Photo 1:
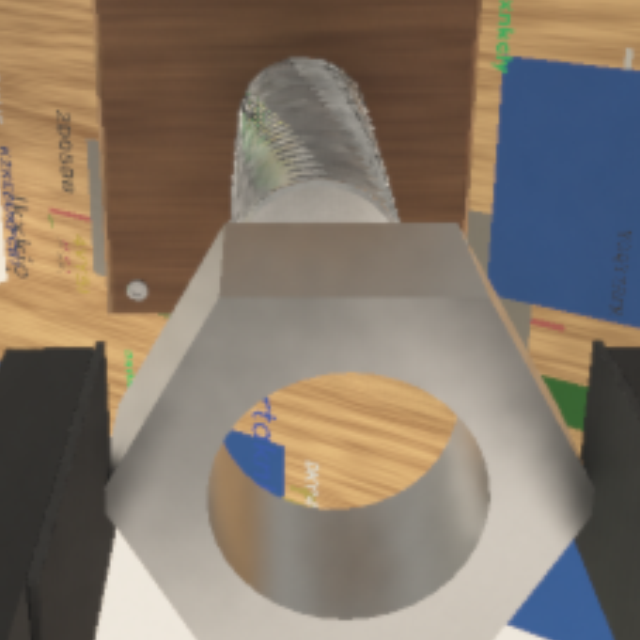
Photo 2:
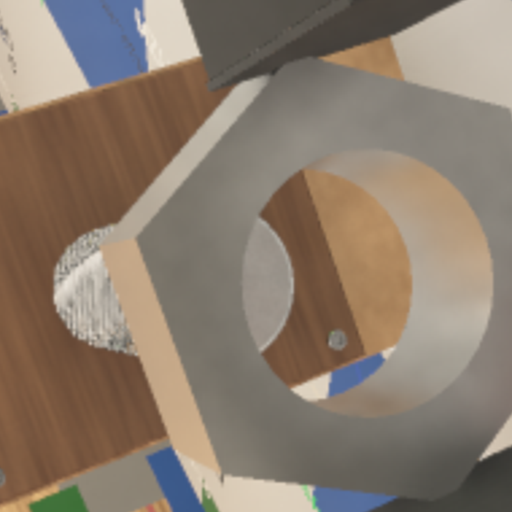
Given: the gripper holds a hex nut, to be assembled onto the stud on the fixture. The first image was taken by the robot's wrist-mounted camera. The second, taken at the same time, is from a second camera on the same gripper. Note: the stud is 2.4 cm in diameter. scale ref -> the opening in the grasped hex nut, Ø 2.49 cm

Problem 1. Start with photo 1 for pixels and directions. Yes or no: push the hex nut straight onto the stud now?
Yes. It's lined up and straight, so slide it straight on.
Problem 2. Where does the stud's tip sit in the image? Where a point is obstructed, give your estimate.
(318, 268)
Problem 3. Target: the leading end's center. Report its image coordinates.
(336, 402)
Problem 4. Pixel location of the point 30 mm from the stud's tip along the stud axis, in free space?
(328, 360)
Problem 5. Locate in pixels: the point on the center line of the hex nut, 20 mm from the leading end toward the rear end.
(347, 499)
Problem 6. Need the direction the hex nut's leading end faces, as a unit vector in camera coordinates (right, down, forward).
[0.03, -0.41, 0.91]
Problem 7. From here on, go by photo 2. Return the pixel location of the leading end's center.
(305, 284)
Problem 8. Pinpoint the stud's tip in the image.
(214, 285)
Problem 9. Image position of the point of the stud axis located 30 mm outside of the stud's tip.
(276, 283)
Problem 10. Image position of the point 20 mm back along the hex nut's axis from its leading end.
(371, 283)
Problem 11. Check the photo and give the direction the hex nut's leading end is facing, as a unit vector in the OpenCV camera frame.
[-0.38, 0.00, 0.92]
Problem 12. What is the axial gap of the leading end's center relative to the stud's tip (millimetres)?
40.6 mm
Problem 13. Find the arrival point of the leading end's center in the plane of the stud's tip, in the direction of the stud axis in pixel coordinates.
(214, 287)
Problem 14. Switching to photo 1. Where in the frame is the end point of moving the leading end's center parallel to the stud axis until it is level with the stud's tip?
(320, 268)
